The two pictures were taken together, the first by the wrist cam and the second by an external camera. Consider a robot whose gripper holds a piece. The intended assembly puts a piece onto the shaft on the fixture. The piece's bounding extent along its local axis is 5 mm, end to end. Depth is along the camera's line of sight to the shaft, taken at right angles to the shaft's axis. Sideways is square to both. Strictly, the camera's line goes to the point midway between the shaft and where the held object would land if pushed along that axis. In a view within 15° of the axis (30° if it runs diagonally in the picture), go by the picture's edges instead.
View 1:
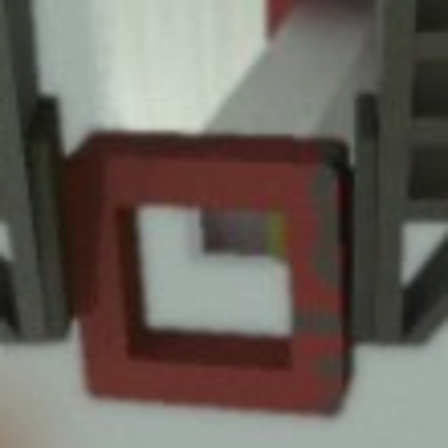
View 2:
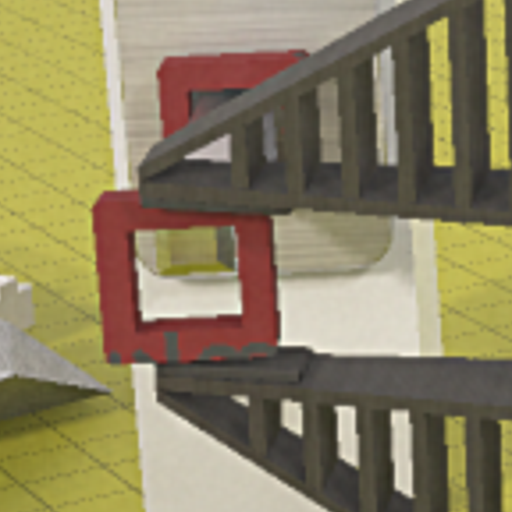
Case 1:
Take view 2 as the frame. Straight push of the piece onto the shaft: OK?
Yes. It's lined up and straight, so guide it straight on.
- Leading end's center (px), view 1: (222, 256)
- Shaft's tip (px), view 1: (234, 223)
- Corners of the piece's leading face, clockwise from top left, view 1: (84, 126), (351, 136), (357, 381), (107, 363)
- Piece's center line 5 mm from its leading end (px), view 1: (204, 287)
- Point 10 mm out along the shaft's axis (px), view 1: (198, 280)
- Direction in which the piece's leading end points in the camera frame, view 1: [0.22, -0.42, 0.88]
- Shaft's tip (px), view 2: (192, 241)
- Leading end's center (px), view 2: (191, 266)
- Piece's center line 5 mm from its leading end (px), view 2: (185, 279)
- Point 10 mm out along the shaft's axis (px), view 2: (182, 266)
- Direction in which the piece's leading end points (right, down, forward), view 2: [-0.10, -0.21, 0.97]
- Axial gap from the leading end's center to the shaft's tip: 7.0 mm
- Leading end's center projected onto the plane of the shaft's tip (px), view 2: (198, 249)
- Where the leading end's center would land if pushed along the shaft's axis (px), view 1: (246, 217)
